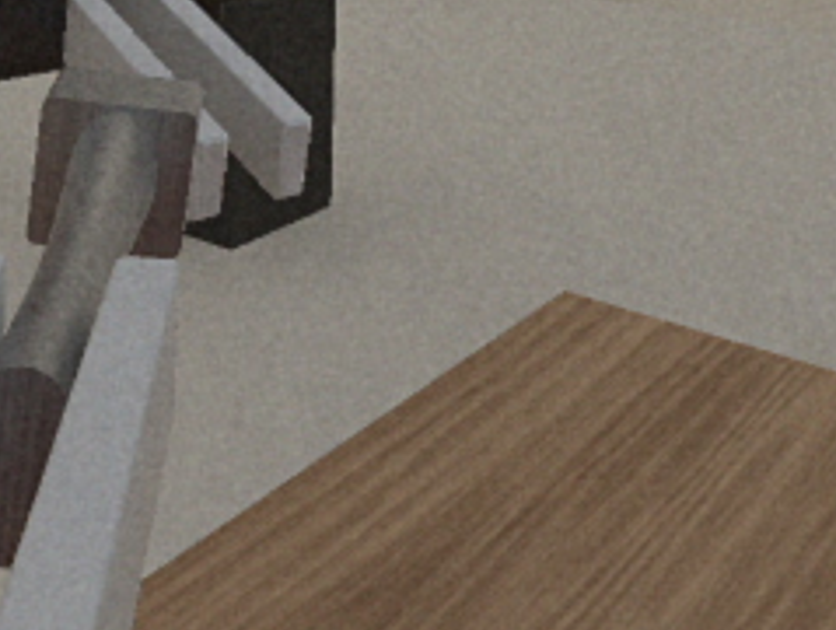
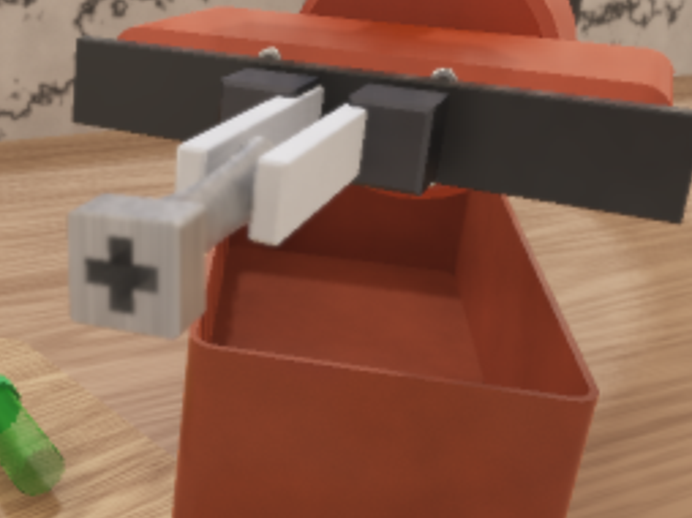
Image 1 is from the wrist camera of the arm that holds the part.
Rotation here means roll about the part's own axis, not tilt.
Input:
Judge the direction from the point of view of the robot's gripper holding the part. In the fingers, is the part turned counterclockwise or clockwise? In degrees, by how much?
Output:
clockwise, 5 degrees
